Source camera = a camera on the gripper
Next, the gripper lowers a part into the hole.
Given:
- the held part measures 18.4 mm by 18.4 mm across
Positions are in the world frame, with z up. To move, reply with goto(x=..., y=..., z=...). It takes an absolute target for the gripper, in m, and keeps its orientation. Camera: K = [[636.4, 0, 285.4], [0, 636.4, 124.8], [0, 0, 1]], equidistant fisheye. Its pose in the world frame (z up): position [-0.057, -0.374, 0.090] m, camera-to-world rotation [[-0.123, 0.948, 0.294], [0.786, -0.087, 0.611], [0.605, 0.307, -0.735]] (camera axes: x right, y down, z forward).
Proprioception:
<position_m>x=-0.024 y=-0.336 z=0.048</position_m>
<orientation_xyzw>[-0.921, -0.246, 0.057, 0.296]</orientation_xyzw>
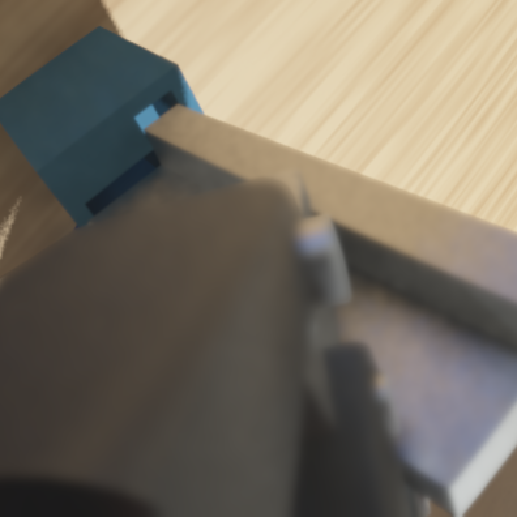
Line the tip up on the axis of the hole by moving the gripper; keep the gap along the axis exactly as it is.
goto(x=-0.024, y=-0.334, z=0.048)

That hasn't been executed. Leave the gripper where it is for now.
goto(x=-0.024, y=-0.336, z=0.048)
